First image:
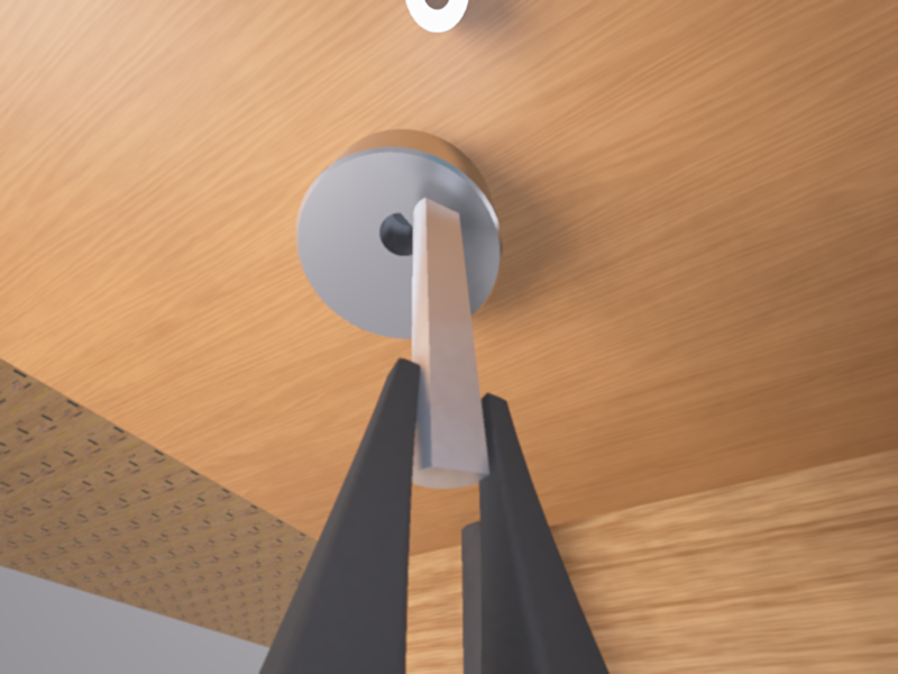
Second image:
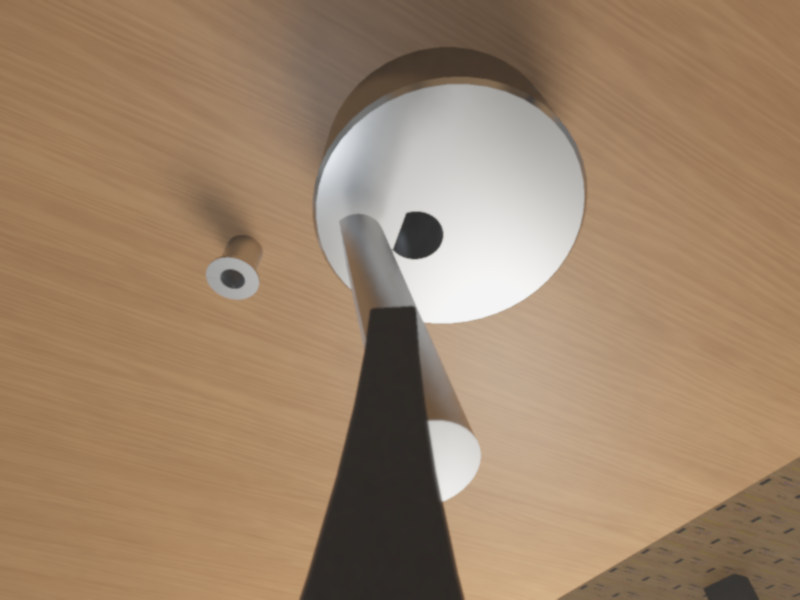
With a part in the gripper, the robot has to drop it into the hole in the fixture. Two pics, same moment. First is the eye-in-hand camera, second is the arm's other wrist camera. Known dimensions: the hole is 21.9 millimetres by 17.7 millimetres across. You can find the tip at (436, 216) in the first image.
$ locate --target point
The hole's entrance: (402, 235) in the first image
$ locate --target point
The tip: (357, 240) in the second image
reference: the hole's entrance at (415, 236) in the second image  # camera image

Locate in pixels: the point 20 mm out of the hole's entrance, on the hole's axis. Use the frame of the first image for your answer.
(397, 253)
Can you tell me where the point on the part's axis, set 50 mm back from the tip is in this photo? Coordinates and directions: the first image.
(440, 302)
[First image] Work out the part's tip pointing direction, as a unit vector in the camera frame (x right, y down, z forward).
[-0.05, -0.79, 0.61]
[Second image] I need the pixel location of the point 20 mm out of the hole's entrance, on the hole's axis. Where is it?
(417, 265)
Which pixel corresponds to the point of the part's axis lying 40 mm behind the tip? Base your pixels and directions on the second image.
(372, 288)
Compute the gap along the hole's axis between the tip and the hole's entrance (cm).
1.28 cm
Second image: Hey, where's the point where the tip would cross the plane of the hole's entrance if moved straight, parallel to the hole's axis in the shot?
(359, 222)
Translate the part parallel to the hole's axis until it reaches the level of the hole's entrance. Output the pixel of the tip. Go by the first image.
(437, 205)
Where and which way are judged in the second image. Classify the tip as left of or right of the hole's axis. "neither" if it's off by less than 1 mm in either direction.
left
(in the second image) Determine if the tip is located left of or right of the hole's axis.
left
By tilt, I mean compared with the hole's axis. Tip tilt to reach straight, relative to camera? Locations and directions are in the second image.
11° toward the camera.
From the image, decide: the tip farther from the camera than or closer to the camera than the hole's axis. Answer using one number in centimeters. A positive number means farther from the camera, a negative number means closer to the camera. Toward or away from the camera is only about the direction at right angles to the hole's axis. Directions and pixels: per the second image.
-0.56
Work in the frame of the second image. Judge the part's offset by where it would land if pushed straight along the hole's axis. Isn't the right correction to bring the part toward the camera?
No
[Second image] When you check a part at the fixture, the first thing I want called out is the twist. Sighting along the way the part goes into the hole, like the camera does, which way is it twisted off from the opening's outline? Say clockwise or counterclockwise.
counterclockwise
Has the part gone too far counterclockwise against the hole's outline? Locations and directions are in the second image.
Yes
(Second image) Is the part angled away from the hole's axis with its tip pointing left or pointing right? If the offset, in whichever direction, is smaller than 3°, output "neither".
left
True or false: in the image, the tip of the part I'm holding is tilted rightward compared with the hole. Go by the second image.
False
